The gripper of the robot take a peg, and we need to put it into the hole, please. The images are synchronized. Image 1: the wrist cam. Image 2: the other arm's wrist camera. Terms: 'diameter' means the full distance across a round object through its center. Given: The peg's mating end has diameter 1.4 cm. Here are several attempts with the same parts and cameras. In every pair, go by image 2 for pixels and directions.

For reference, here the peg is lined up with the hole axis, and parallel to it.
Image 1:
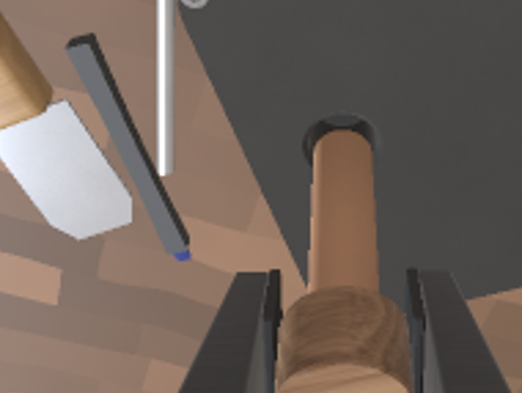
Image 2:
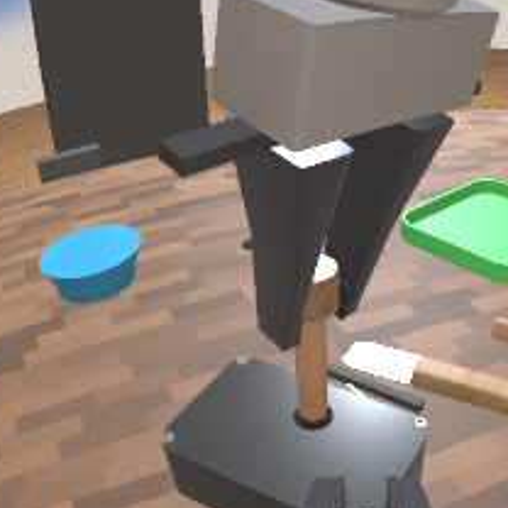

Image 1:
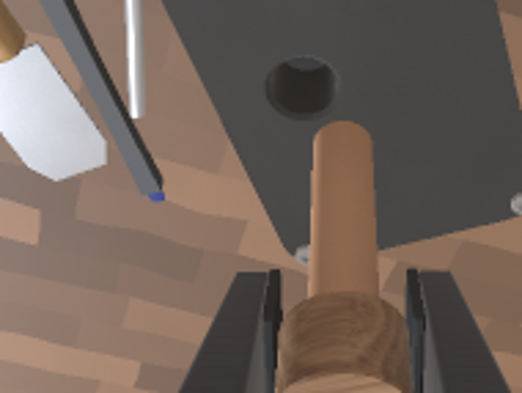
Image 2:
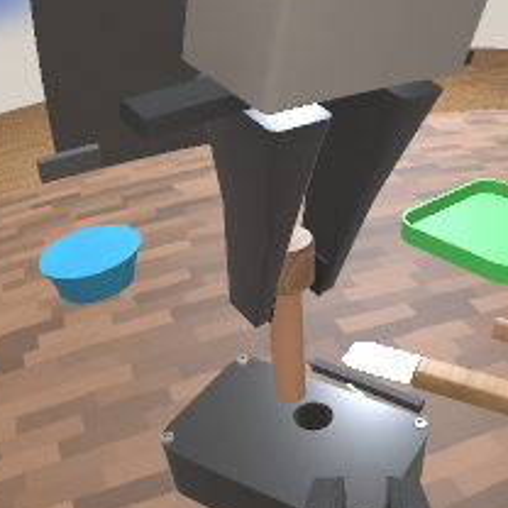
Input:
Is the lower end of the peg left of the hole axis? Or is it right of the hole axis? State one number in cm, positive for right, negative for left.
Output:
-0.99
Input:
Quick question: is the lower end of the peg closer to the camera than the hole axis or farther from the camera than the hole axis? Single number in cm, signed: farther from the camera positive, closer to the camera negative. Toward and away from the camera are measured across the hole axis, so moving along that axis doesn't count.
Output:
-0.34
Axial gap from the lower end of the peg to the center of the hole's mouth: 1.90 cm

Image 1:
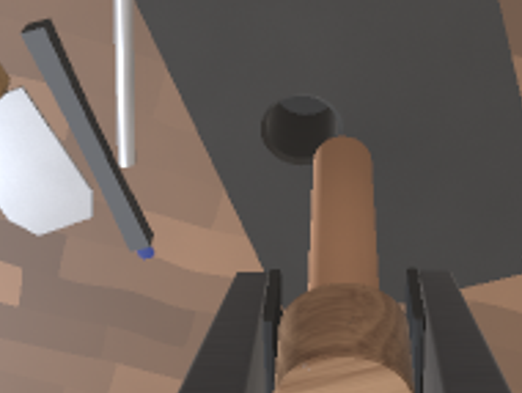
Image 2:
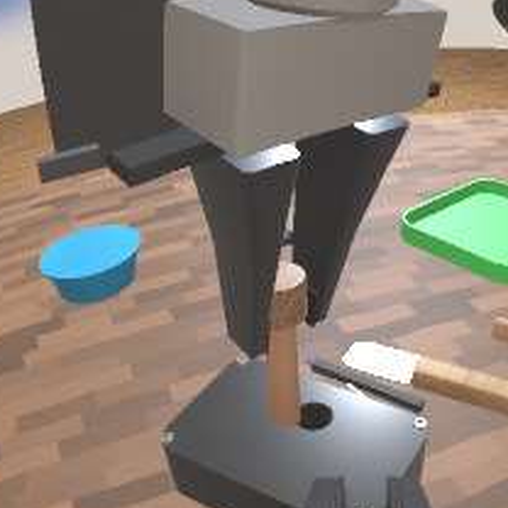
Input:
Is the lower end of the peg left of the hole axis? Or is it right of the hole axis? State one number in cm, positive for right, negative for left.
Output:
-1.29
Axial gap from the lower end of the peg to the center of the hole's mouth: 0.02 cm

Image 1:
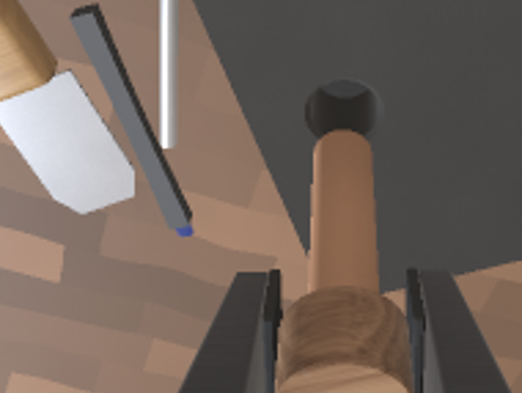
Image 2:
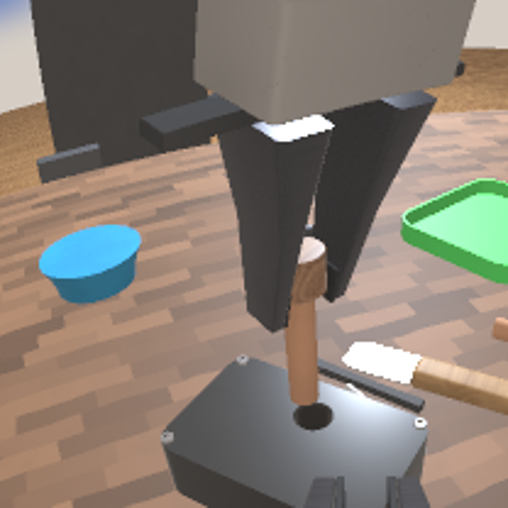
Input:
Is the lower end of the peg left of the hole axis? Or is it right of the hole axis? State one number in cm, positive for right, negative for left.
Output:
-0.37
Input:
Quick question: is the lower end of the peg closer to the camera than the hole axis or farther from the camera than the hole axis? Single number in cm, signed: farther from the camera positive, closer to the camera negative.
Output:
0.50
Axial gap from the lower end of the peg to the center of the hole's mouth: 0.90 cm

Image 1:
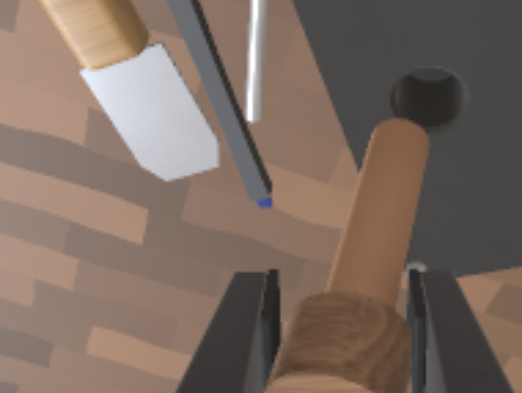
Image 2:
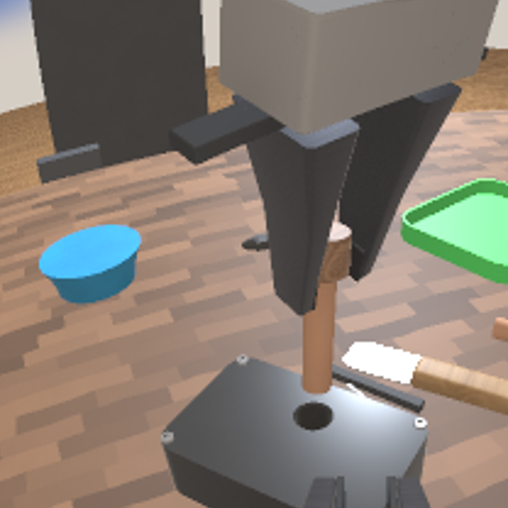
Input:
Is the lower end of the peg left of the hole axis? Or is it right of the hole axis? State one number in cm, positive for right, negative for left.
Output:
0.22
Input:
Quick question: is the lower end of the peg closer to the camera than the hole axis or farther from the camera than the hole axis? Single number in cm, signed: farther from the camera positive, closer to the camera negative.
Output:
0.76
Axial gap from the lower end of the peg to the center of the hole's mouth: 1.25 cm
